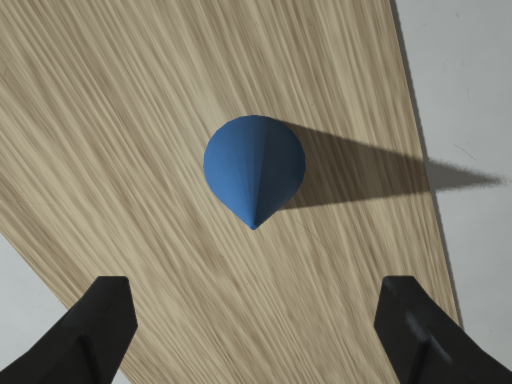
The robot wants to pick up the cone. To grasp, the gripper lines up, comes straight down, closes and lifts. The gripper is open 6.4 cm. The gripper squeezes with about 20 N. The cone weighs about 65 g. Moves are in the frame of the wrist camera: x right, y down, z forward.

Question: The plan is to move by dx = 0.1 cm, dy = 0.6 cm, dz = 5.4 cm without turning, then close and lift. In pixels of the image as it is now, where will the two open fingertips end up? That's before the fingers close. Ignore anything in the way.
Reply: (186, 269) and (328, 269)

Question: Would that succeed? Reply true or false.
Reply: false

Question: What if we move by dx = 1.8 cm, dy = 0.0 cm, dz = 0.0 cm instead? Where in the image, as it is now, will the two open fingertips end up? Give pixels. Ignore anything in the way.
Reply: (203, 302) and (446, 302)

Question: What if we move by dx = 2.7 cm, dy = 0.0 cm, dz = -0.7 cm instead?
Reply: (233, 313) and (501, 313)

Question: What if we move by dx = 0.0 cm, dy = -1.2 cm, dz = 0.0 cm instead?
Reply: (134, 256) and (377, 256)

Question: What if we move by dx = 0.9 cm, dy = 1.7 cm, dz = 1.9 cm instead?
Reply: (186, 331) and (380, 330)
